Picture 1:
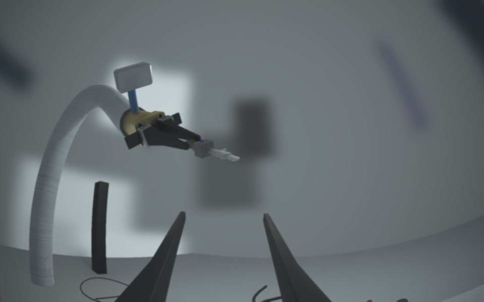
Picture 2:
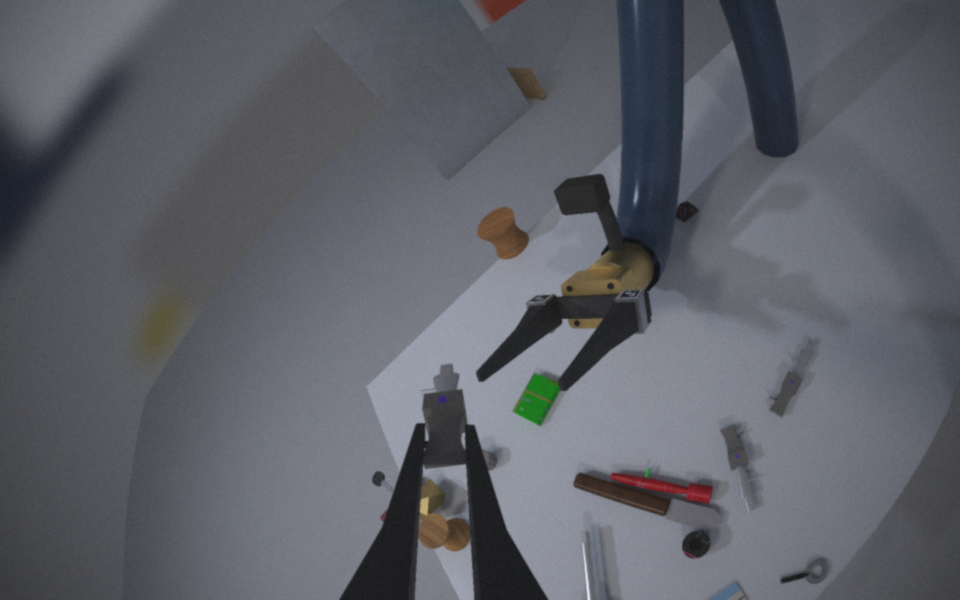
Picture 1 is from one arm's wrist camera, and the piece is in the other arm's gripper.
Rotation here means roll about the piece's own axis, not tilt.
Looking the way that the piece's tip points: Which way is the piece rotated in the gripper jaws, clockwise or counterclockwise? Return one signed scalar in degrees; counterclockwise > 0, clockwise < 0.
10.3

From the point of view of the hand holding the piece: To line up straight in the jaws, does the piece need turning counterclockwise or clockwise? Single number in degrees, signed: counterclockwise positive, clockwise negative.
-10.3
